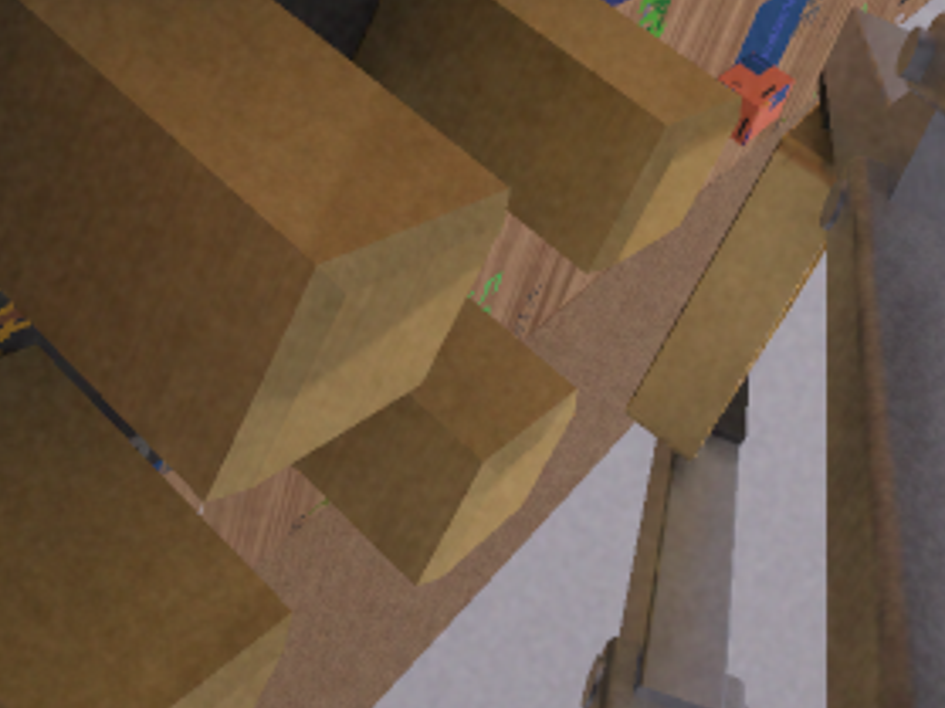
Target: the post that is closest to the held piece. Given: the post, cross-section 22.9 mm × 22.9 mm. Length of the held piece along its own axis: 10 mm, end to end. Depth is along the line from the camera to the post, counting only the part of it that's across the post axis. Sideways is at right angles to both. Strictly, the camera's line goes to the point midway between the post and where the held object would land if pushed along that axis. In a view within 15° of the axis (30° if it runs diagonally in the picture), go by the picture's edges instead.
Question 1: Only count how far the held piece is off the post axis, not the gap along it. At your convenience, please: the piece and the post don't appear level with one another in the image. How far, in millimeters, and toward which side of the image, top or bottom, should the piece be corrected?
Toward the bottom, 2 mm

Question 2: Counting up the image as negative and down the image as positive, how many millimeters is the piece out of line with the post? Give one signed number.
-2 mm

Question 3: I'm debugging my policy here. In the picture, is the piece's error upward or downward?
Upward

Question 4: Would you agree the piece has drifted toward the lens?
No

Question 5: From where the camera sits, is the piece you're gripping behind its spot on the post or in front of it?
Behind

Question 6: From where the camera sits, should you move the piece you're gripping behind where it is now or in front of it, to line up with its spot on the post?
In front

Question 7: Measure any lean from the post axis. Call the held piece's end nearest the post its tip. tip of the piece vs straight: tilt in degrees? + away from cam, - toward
-5°

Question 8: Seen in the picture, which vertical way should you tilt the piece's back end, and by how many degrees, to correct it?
Down, 2°

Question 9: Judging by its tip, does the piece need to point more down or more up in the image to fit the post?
up
